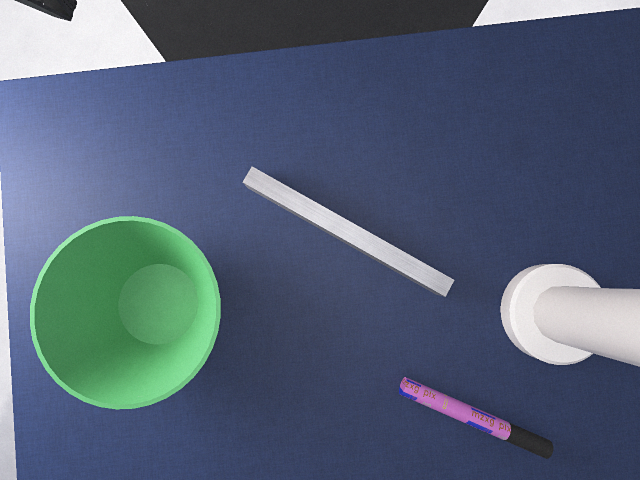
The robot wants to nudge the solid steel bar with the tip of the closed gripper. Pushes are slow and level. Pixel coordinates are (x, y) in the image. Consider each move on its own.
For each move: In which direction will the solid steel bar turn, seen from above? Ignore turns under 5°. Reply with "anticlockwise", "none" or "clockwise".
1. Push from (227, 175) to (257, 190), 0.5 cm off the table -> none
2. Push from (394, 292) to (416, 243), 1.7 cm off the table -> anticlockwise
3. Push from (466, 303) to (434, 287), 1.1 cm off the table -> none
